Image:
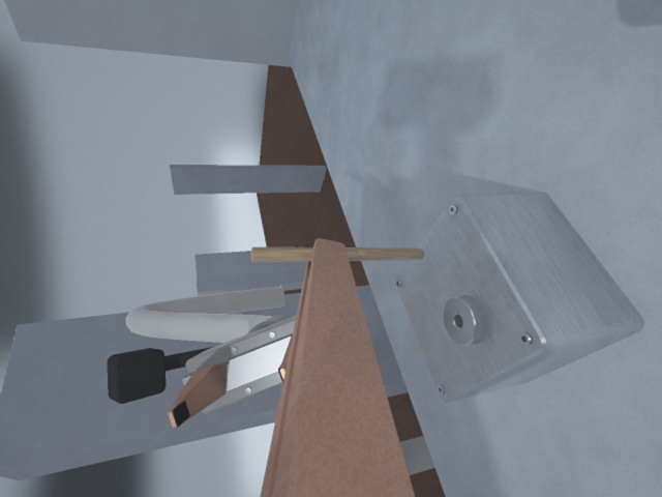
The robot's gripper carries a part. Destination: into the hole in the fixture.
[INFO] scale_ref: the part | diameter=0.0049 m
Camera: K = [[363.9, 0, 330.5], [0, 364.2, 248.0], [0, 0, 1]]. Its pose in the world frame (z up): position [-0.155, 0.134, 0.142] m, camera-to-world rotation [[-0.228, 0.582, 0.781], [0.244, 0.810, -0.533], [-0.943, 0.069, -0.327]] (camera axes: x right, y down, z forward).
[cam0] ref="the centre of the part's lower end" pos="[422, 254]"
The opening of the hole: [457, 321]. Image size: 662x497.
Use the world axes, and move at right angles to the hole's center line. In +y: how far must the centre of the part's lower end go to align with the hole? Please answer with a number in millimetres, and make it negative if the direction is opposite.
27.1
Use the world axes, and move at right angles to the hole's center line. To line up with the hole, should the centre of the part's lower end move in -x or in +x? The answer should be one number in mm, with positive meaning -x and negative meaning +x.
-7.4
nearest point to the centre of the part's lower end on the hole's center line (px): [441, 323]
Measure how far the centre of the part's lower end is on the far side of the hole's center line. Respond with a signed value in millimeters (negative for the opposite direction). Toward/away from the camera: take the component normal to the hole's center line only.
5.1
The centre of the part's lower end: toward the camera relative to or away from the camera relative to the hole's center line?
away
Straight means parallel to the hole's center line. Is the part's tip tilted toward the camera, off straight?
No.
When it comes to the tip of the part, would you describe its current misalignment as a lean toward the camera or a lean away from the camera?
Away
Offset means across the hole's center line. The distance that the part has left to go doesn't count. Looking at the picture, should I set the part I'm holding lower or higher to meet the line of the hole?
lower
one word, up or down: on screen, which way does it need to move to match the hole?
down
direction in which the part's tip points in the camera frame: [0.91, 0.01, 0.42]
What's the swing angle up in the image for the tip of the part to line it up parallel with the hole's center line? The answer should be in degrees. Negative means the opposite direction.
3.2
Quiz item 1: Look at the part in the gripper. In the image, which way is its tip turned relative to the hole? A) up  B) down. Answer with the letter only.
B
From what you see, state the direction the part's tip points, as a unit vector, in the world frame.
[0.12, 0.00, -0.99]
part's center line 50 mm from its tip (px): [307, 254]
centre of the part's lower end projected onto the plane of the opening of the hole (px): [438, 252]
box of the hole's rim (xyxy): [453, 314, 462, 328]
